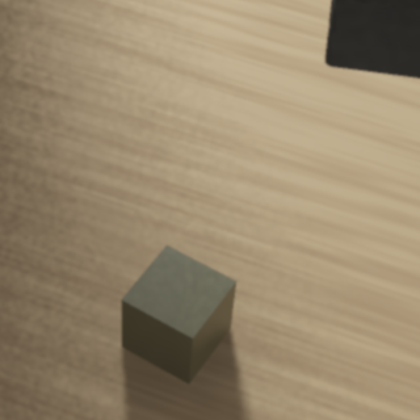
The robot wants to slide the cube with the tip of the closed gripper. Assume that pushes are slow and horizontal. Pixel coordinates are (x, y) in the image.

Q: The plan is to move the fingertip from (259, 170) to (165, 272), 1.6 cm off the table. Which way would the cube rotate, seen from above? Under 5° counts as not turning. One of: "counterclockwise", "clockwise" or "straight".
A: counterclockwise
